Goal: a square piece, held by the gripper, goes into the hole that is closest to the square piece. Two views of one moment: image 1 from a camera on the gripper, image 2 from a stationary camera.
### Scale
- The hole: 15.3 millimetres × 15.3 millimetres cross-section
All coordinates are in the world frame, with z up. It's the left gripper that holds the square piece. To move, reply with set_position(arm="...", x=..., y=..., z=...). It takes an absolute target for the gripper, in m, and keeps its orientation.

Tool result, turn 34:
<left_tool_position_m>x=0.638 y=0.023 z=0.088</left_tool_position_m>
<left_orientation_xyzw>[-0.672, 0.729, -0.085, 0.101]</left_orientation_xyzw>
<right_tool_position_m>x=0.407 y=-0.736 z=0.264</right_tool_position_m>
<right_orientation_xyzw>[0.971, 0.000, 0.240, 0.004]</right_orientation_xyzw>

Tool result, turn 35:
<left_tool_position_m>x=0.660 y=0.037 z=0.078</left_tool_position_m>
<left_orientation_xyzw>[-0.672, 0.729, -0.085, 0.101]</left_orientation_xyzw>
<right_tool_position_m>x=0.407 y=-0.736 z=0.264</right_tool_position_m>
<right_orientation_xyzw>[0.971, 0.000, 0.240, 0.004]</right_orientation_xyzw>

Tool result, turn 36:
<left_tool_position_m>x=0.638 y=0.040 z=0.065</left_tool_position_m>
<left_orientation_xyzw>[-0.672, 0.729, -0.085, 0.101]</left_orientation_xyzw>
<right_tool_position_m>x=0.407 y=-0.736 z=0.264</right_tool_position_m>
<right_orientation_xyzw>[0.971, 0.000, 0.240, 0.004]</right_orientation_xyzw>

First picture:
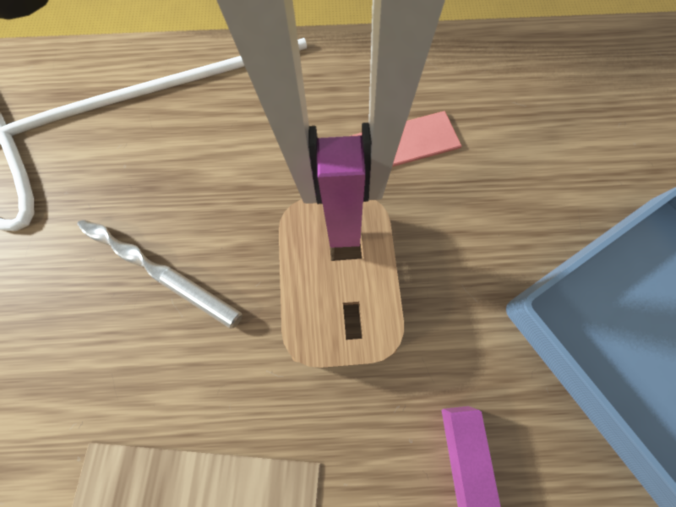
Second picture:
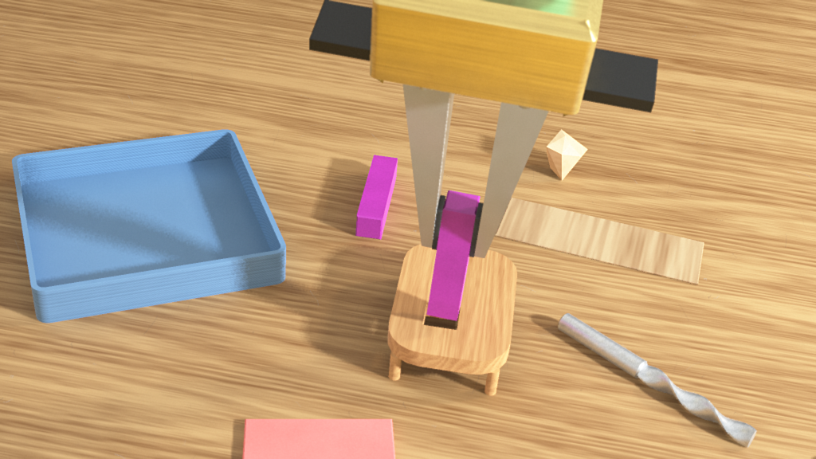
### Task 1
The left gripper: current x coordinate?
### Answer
0.638
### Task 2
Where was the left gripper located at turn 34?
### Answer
x=0.638 y=0.023 z=0.088
